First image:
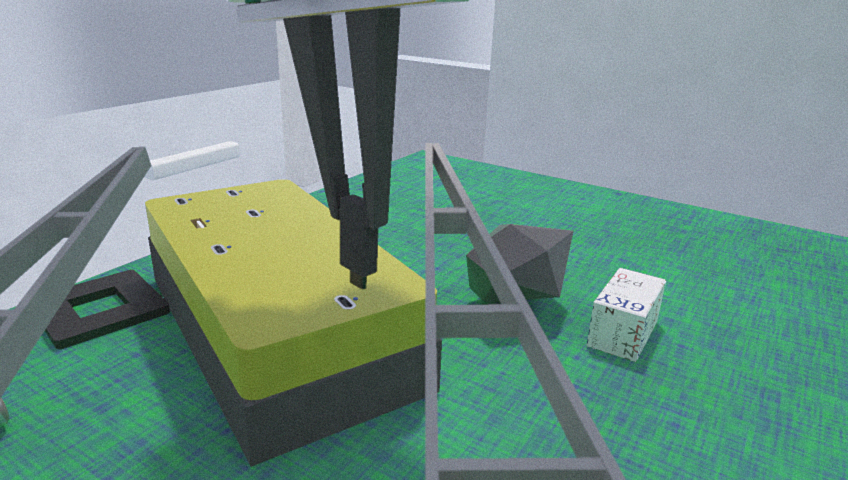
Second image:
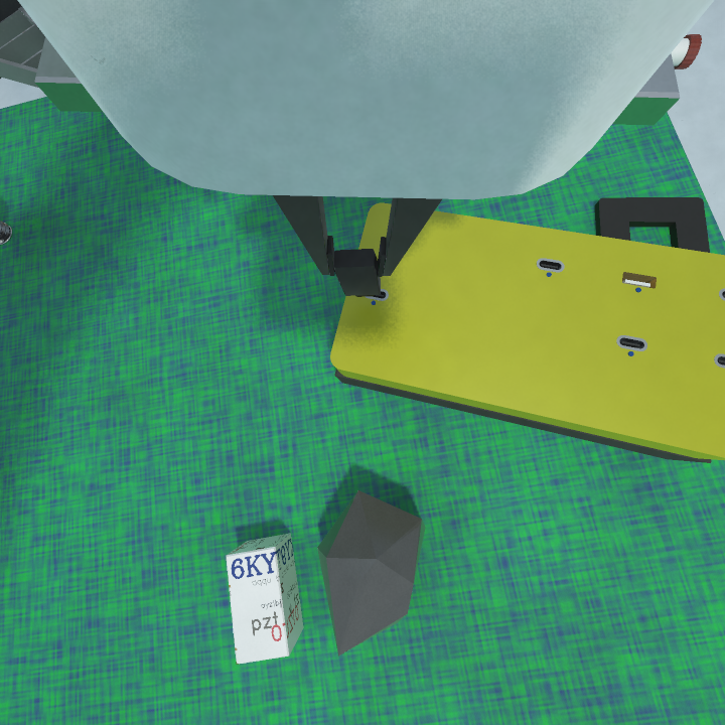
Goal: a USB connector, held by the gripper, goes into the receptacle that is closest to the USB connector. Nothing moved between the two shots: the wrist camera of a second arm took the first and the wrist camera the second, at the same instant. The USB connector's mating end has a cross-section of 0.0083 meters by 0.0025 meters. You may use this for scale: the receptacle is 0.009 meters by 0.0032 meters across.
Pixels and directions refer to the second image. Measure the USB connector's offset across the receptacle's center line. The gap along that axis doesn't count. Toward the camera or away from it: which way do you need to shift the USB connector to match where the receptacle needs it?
Away
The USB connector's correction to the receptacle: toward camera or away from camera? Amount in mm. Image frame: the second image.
Away from camera, 2.1 mm.
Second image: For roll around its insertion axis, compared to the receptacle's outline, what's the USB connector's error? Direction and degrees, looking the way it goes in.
Counterclockwise 13°
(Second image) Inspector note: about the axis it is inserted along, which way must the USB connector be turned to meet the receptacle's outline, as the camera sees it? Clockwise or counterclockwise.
clockwise
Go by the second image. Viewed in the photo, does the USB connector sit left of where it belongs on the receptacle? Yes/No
Yes
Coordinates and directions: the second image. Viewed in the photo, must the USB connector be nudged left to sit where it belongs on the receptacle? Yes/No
No
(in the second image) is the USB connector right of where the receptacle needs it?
no
